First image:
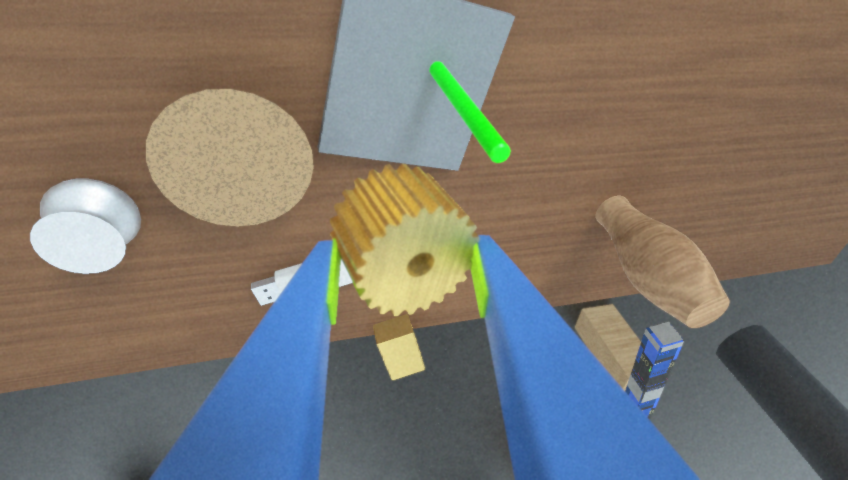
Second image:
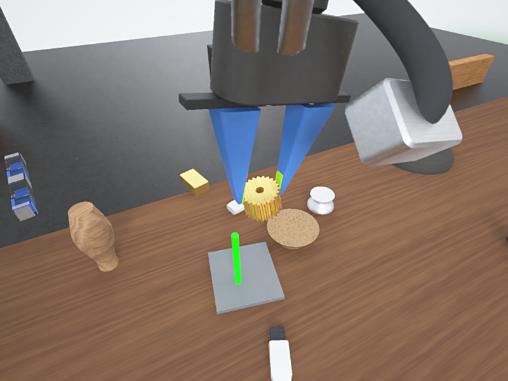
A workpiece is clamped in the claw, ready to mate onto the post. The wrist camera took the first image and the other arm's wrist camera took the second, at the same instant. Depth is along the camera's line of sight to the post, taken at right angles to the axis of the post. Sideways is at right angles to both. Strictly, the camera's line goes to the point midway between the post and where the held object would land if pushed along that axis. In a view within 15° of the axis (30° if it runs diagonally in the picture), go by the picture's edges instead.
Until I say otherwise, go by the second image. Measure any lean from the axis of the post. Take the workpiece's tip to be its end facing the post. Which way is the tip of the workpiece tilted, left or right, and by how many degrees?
Right, 8.5 degrees
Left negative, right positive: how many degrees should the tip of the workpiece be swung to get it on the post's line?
-8.5°
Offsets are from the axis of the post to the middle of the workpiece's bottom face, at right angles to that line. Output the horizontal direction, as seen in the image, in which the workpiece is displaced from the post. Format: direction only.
right
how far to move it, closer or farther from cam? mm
closer, 25 mm
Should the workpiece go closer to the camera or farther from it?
Closer
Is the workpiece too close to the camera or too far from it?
Too far
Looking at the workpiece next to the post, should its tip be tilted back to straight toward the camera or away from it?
Its tip should be tilted back toward the camera.
